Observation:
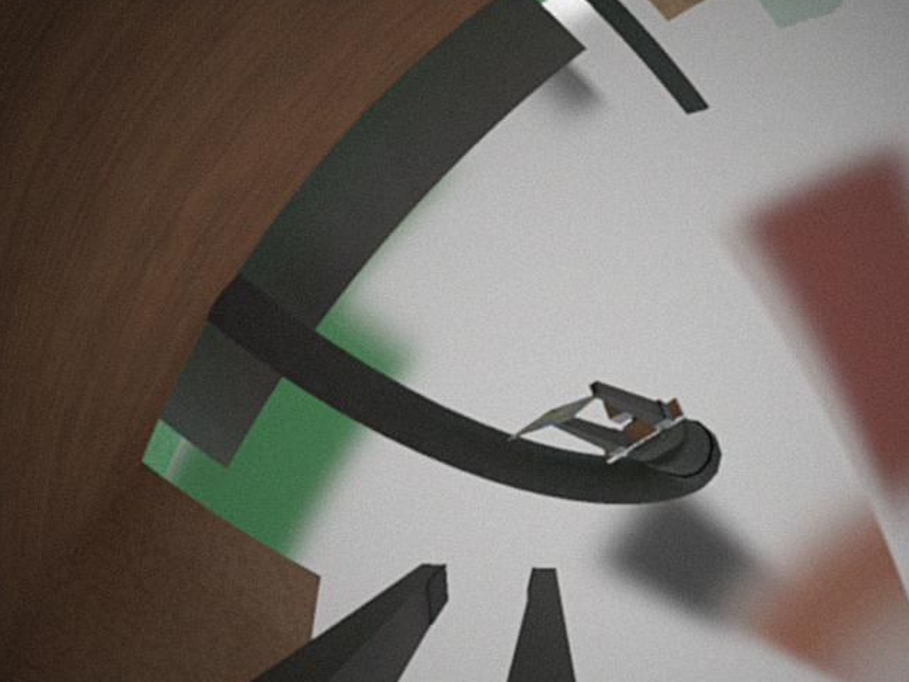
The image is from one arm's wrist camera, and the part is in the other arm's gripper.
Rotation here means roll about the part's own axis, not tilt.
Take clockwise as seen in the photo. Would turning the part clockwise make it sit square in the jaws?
no

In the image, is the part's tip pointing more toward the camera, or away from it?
toward

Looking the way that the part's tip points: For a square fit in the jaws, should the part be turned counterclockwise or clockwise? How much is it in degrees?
clockwise, 14°
